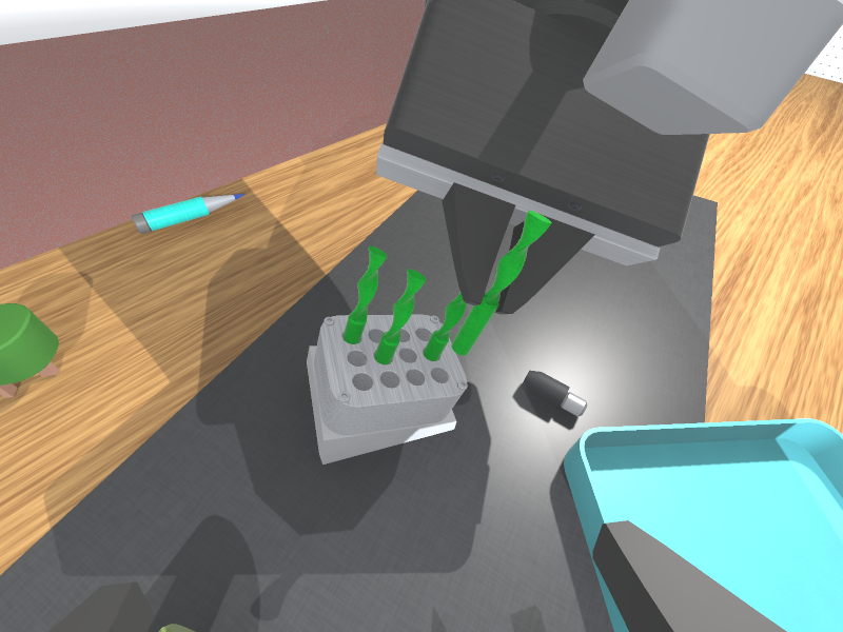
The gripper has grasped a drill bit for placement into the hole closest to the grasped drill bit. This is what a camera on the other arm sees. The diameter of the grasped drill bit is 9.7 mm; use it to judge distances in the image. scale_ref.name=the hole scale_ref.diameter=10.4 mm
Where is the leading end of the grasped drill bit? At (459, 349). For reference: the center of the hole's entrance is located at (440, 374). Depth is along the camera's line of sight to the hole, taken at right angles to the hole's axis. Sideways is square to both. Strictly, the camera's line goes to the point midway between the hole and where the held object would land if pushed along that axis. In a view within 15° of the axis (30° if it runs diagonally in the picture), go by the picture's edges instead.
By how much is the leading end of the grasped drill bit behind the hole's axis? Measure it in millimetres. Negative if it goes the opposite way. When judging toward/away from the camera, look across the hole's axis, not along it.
-0.9

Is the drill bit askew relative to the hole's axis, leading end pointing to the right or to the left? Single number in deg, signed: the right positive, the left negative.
0.0

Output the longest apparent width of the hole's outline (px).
19 px

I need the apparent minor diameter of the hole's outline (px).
14 px

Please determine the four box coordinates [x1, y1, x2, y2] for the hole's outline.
[431, 366, 448, 382]

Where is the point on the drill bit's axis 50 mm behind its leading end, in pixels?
(504, 275)

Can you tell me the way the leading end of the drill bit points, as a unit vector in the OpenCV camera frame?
[-0.31, 0.68, 0.66]

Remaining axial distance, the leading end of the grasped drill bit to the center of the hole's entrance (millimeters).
25.4 mm

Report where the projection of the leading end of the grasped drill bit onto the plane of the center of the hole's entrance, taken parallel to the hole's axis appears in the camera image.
(442, 377)

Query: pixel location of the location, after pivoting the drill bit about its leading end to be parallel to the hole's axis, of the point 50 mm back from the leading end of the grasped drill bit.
(504, 275)

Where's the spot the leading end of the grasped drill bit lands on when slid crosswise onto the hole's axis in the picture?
(457, 345)
